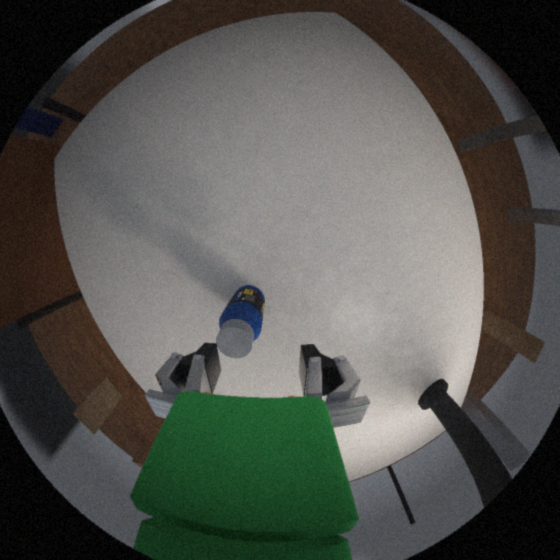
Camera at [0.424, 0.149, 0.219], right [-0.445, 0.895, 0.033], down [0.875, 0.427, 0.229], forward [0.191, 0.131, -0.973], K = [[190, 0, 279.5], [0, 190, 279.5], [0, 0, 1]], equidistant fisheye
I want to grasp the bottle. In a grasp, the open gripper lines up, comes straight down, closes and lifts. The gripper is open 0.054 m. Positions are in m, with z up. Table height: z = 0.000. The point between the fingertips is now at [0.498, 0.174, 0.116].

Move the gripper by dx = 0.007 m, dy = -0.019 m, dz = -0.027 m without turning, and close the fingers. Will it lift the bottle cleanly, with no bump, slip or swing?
Yes
